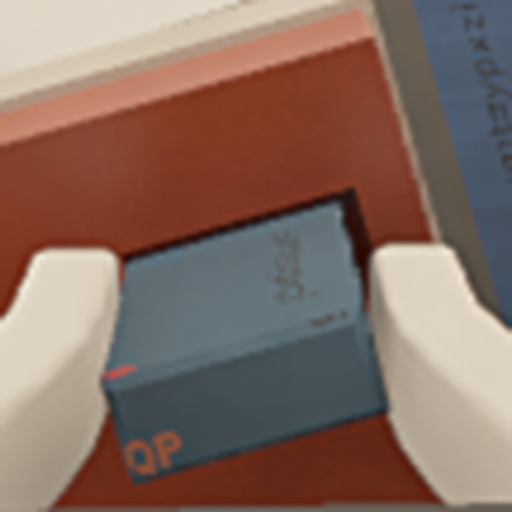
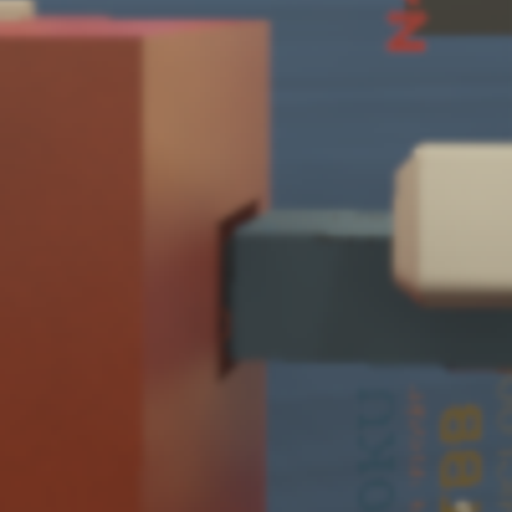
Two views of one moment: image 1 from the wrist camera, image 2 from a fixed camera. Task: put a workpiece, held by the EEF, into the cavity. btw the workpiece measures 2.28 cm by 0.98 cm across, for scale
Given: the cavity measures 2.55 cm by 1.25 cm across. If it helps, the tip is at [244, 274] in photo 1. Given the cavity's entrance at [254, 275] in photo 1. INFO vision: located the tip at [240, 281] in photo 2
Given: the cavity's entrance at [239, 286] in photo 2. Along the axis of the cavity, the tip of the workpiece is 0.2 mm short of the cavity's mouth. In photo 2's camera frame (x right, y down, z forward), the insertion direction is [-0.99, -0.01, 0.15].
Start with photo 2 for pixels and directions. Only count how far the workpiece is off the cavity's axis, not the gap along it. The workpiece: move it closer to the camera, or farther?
Farther
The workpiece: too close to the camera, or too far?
Too close
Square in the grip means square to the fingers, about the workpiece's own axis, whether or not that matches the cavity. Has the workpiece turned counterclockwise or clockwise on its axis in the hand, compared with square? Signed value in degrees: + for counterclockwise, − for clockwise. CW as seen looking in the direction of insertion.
16
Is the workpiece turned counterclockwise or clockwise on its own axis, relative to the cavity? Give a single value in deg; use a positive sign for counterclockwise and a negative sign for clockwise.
0
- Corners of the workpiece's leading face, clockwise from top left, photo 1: [138, 267], [330, 211], [350, 280], [160, 335]
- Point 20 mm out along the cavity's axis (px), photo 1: [256, 336]
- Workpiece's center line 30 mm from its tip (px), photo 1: [245, 373]
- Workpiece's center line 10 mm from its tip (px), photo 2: [365, 284]
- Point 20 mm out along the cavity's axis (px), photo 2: [490, 291]
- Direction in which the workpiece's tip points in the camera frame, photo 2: [-0.99, -0.01, 0.16]
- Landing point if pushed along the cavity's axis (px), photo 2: [238, 281]
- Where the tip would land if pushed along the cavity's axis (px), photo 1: [244, 273]
